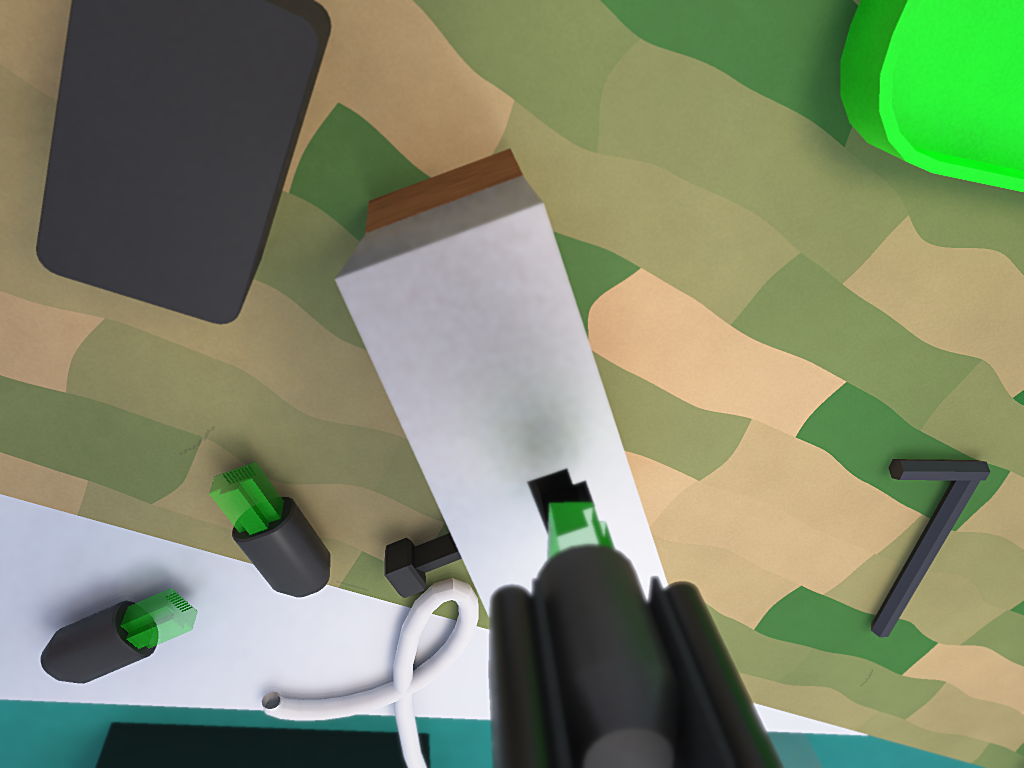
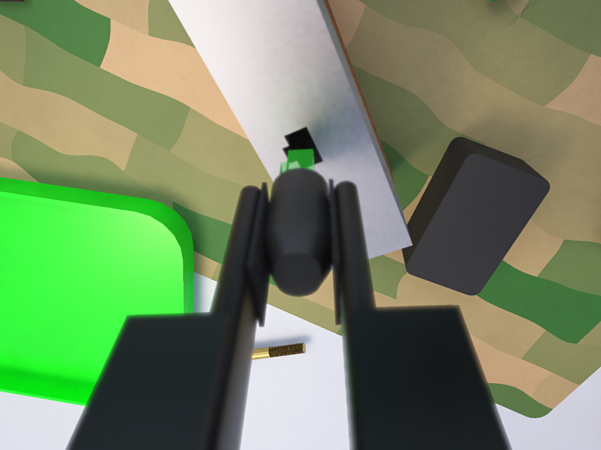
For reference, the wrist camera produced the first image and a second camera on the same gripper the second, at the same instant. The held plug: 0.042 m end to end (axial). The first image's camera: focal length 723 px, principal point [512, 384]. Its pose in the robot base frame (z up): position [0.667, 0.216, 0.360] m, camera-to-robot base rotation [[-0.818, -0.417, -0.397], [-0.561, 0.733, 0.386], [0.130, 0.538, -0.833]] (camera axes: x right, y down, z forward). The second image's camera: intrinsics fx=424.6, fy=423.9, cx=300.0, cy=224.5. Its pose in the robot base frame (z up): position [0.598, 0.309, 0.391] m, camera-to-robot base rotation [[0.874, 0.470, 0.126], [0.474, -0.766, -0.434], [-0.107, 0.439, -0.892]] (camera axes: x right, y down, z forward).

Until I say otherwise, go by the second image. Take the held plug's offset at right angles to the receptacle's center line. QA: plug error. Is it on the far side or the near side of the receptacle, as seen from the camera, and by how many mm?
Far side, 0.8 mm

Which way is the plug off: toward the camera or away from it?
Away from the camera, 0.8 mm.

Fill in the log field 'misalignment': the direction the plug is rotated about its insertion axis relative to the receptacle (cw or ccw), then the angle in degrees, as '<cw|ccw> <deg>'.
cw 21

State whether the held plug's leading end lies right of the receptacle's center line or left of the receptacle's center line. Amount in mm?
Left, 0.3 mm

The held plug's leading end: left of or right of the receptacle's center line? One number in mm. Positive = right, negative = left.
-0.3

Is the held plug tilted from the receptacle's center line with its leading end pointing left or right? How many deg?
0 deg
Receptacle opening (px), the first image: [558, 504]
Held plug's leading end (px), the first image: [569, 534]
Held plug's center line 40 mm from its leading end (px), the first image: [622, 753]
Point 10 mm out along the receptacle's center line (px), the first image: [566, 538]
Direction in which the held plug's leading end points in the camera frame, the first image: [-0.07, -0.37, 0.93]
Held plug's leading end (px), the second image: [302, 168]
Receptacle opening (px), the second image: [303, 148]
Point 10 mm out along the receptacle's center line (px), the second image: [303, 165]
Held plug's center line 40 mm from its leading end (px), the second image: [298, 267]
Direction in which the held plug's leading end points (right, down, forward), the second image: [0.02, -0.60, 0.80]
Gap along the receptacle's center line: 10.1 mm
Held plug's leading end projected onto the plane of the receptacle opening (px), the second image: [302, 151]
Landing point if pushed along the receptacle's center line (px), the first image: [560, 500]
